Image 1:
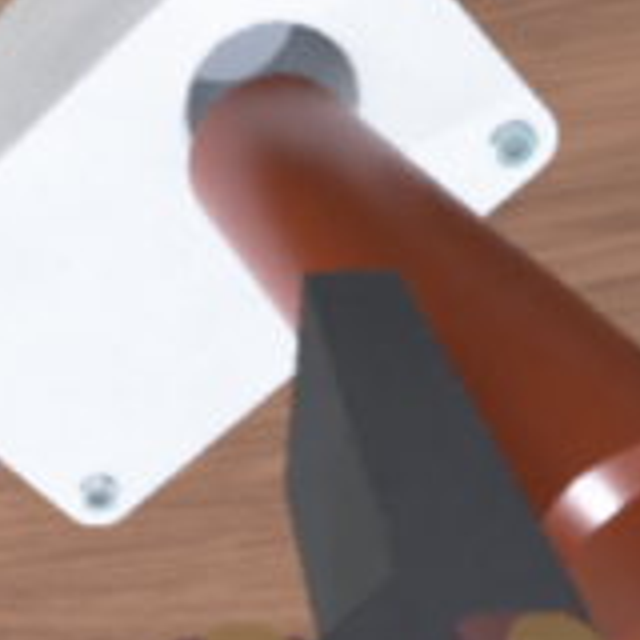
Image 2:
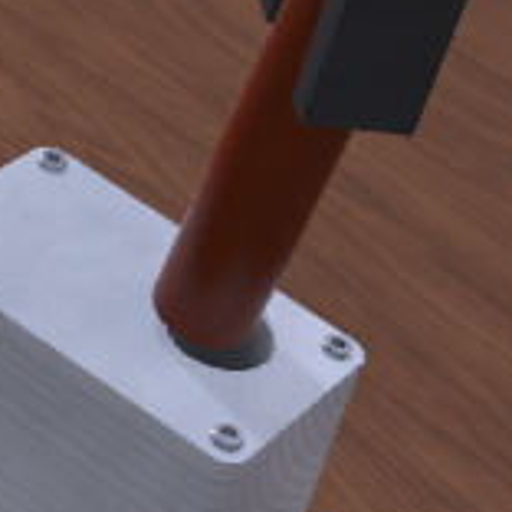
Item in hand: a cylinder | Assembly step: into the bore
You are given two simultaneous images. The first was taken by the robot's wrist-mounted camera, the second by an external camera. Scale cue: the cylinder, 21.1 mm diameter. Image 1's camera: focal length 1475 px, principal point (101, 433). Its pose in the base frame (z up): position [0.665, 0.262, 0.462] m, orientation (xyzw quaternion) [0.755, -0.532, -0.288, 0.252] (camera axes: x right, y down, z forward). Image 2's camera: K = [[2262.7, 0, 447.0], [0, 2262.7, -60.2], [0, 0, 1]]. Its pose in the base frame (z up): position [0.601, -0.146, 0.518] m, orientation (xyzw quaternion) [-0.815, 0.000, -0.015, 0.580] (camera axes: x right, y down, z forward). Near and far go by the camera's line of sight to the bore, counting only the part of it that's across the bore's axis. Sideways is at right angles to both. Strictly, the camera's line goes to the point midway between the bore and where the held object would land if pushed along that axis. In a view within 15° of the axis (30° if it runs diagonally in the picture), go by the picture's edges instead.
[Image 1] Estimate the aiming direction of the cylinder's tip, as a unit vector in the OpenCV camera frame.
[-0.20, -0.47, 0.86]
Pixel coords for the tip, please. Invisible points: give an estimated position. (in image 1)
(266, 154)
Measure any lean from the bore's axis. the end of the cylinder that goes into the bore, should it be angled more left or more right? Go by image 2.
right
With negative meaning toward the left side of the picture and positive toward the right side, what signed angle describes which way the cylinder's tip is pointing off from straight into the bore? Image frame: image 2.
-5°
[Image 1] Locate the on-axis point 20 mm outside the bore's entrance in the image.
(304, 169)
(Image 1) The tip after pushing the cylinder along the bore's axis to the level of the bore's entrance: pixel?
(262, 146)
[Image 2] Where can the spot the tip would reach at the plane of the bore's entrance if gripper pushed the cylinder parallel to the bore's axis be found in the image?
(197, 324)
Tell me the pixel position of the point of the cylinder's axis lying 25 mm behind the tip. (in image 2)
(244, 223)
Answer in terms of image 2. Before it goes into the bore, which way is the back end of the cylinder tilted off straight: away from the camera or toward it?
The back end is tilted 6° toward the camera.
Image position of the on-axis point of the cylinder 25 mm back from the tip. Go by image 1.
(334, 225)
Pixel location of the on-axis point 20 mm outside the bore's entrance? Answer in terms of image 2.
(249, 249)
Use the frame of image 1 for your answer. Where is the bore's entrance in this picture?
(274, 110)
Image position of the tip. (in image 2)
(201, 313)
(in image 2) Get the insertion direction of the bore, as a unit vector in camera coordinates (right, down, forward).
[-0.31, 0.84, 0.45]
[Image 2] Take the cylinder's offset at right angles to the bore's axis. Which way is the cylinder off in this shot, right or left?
It's off to the left.
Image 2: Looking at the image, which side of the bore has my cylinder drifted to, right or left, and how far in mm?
Left, 5 mm
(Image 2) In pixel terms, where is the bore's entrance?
(221, 330)
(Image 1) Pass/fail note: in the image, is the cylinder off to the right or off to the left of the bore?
Off to the left
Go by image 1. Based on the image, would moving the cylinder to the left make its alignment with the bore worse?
Yes
